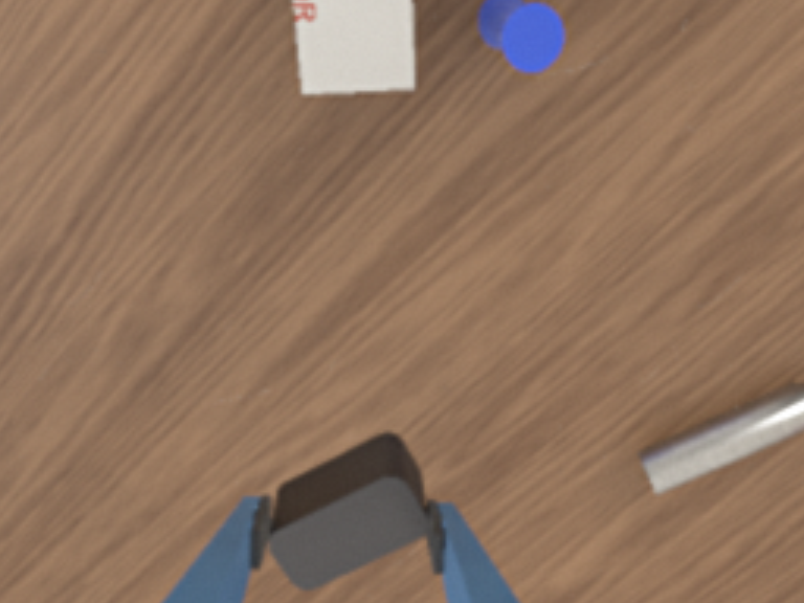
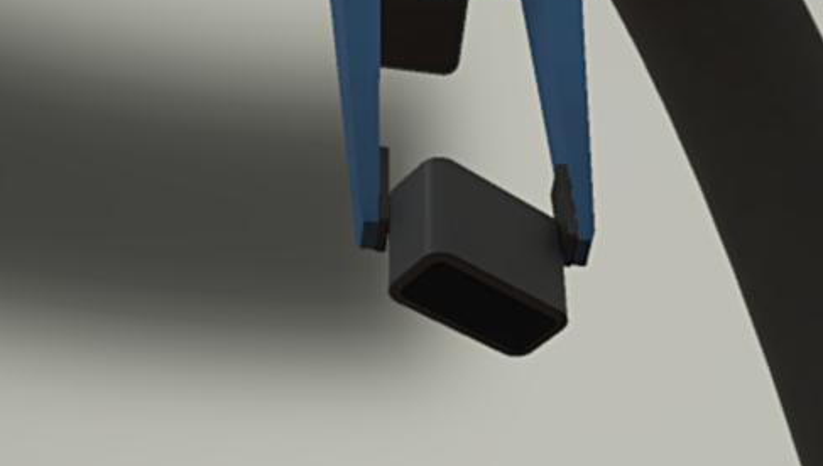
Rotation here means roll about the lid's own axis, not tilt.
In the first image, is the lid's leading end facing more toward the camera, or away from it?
away

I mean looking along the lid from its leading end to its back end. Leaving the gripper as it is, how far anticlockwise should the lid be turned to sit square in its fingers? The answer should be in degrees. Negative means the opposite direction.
+31
